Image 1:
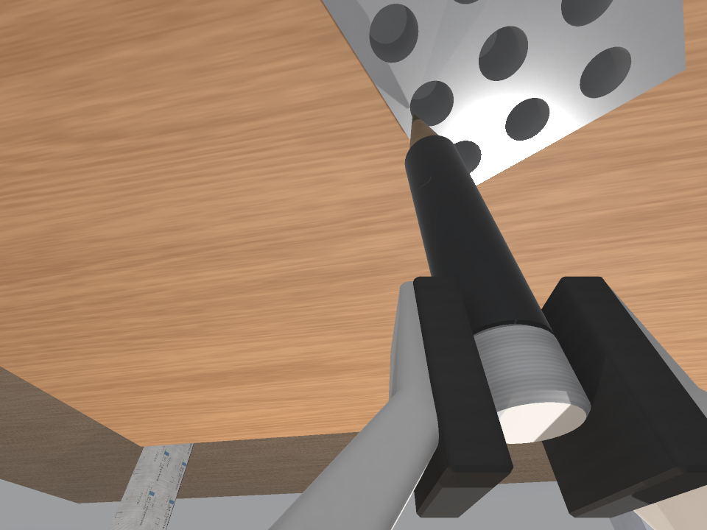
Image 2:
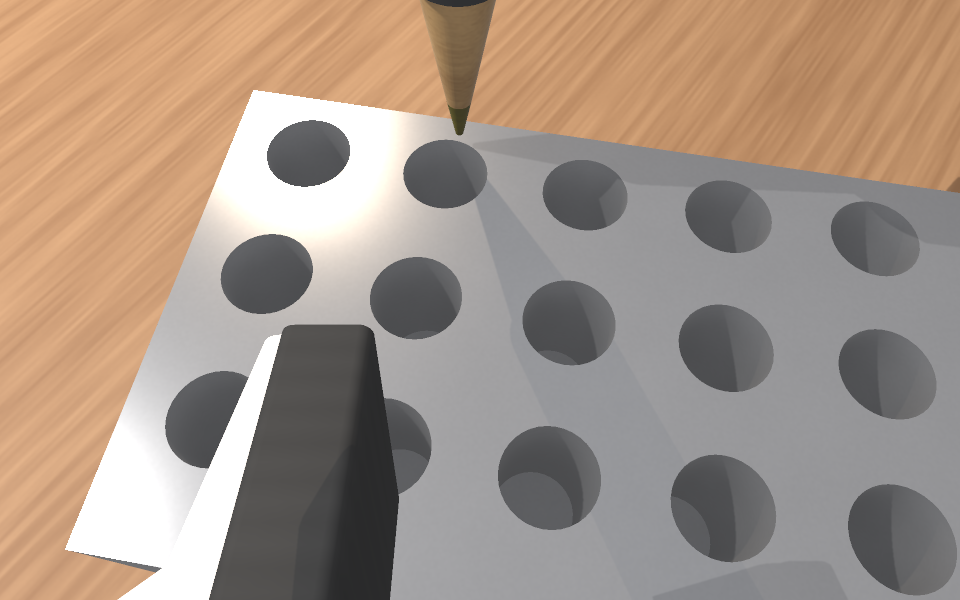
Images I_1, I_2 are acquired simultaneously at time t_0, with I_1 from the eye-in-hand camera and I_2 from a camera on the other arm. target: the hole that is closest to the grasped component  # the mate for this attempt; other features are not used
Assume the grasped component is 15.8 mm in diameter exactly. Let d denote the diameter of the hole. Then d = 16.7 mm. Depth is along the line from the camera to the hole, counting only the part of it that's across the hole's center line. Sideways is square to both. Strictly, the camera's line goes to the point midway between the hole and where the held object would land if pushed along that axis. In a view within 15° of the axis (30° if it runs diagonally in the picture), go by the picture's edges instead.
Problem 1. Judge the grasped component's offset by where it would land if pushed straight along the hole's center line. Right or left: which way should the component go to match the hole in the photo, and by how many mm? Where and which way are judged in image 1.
Right, 7 mm

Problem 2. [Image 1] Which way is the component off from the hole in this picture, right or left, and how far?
Left, 7 mm

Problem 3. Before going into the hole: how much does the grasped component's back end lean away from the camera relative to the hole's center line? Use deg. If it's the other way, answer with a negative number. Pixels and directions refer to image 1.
0

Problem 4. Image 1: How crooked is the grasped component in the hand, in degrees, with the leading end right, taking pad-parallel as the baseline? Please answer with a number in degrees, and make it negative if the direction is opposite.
0

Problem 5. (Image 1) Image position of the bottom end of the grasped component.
[414, 116]

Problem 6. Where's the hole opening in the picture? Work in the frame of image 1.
[431, 104]

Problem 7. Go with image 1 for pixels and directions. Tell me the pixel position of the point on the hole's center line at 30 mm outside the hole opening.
[447, 135]

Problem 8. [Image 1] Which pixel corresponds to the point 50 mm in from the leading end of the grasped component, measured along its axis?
[438, 182]

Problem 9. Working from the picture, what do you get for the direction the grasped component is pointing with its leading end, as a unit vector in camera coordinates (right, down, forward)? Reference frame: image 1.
[0.00, -0.69, 0.73]

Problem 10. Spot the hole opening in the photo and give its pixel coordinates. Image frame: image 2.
[445, 173]

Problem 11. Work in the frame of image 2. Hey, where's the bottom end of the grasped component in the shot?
[459, 132]

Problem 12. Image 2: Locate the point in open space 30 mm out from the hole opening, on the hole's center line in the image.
[440, 60]

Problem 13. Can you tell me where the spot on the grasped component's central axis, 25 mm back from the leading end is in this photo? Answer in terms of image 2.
[458, 33]

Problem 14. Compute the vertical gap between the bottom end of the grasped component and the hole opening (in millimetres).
4 mm

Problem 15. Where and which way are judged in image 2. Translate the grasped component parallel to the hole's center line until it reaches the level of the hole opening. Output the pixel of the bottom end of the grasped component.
[459, 145]

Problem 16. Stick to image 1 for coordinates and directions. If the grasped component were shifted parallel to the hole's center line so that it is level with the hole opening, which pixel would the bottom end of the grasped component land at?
[413, 112]

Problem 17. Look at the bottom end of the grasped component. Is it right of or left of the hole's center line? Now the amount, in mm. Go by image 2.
right, 3 mm

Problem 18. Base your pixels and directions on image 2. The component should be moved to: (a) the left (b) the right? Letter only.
a
